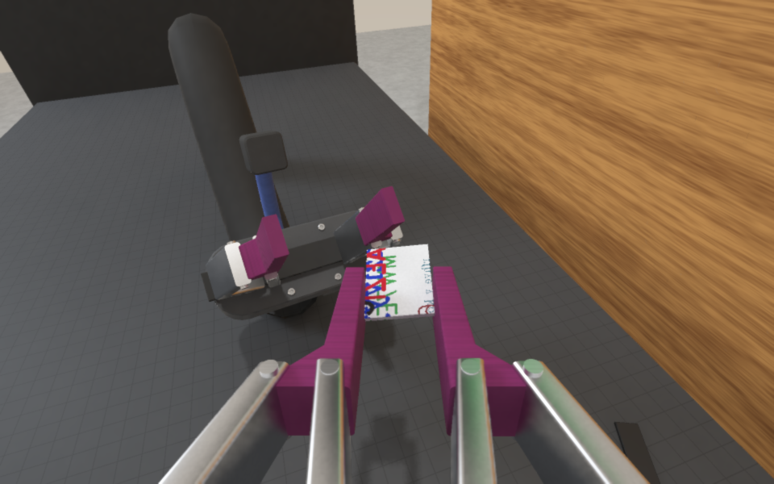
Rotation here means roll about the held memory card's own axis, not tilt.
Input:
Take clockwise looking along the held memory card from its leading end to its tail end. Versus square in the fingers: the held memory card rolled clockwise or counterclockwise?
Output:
Clockwise

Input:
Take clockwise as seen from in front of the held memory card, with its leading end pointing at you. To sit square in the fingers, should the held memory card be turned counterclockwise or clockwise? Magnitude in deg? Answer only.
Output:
Counterclockwise, 6 degrees
